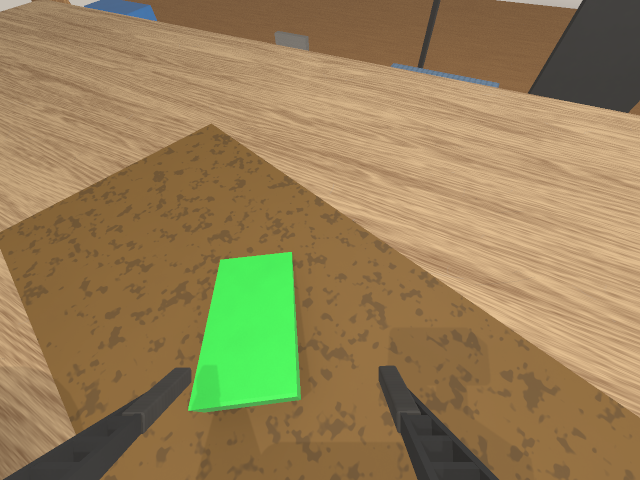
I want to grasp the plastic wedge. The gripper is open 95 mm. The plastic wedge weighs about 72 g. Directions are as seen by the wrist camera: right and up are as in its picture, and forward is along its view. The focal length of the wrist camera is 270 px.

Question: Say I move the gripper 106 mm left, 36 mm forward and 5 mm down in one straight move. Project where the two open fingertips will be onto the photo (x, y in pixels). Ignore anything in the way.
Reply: (53, 354) and (199, 353)

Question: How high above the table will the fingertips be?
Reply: 10 mm

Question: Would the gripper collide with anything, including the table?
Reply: Yes.

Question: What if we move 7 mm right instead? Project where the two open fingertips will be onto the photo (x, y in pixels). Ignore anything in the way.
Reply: (205, 375) and (392, 373)

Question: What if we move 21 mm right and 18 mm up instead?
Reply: (232, 340) and (419, 338)

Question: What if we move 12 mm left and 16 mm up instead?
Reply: (168, 344) and (354, 342)

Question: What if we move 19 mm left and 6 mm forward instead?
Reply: (162, 369) and (340, 368)

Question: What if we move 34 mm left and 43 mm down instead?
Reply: (125, 459) and (310, 459)

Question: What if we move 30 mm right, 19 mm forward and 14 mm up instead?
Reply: (258, 334) and (423, 332)

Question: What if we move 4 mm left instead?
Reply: (183, 375) and (369, 373)

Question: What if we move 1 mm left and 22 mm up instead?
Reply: (189, 331) and (376, 329)
